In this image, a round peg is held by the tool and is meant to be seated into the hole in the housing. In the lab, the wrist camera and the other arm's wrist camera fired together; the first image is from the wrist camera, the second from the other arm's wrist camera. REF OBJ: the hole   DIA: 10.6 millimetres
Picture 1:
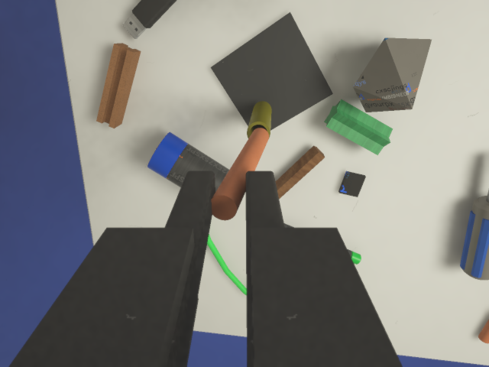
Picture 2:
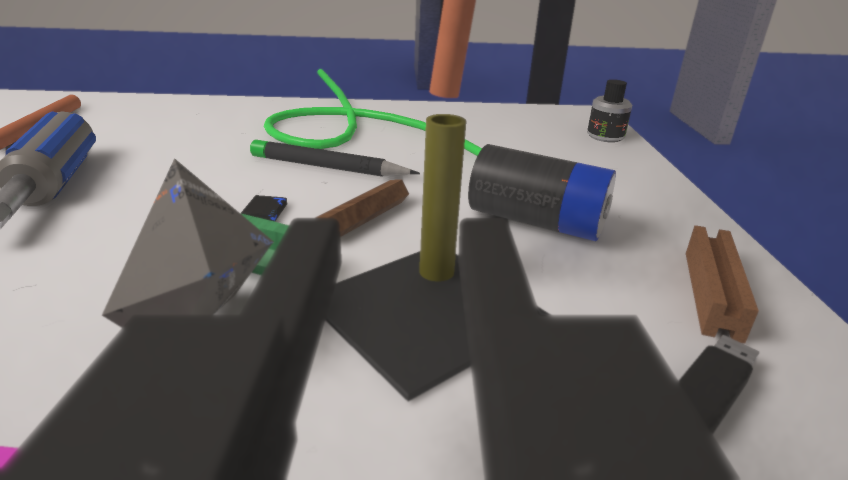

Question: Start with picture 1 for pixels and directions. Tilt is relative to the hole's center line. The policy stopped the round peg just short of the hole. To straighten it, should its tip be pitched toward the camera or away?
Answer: Its tip should be pitched away from the camera.
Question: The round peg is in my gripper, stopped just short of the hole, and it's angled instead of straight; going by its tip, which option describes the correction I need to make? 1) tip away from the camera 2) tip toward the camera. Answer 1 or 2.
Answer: 1
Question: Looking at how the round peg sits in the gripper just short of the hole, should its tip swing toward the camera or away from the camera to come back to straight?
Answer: Its tip should swing 2° away from the camera.
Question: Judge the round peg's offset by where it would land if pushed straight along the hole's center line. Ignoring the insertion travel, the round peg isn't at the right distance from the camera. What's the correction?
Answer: Move it farther from the camera.
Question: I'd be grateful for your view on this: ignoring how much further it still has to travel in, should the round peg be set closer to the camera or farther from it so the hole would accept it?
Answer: farther
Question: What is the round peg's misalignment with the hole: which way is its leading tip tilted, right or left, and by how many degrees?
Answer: Right, 6 degrees
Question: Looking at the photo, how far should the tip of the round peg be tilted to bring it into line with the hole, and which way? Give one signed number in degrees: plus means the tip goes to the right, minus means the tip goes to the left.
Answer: -6°
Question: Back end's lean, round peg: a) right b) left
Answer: b
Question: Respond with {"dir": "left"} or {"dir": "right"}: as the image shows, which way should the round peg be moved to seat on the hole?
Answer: {"dir": "left"}
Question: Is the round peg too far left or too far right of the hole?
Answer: right
